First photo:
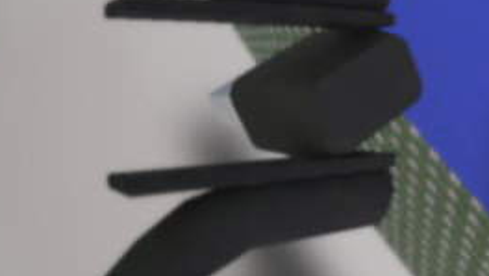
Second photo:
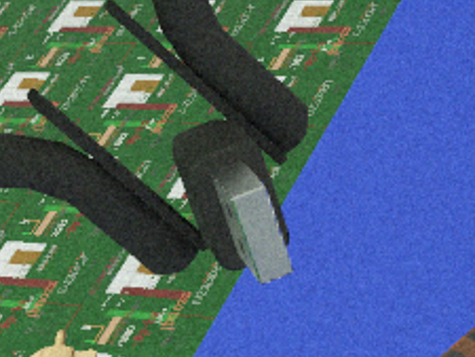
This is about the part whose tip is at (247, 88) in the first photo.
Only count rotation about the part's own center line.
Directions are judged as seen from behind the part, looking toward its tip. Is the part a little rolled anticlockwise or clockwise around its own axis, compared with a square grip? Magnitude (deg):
Anticlockwise, 27.9°
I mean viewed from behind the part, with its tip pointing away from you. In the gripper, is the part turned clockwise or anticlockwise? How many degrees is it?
Anticlockwise, 27.9°
